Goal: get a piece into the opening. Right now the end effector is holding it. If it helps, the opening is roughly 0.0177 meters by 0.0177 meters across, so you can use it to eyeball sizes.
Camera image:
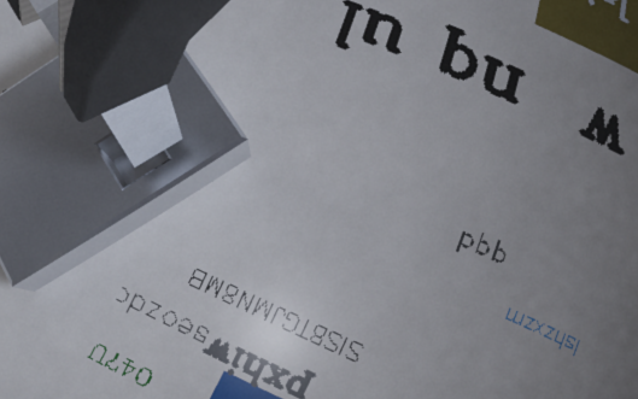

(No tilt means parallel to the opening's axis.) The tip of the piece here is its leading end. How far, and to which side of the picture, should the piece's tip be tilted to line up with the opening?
3.5° to the right

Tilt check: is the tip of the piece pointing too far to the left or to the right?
left

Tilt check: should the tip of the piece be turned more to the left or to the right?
right

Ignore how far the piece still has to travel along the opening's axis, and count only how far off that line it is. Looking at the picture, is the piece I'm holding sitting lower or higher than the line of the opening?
higher

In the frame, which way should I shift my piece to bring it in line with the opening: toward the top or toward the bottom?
bottom

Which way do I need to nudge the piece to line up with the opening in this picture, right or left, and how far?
Left, 6.6 mm

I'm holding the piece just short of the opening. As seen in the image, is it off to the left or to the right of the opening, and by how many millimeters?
To the right, 6.6 mm

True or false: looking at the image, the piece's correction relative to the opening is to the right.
False
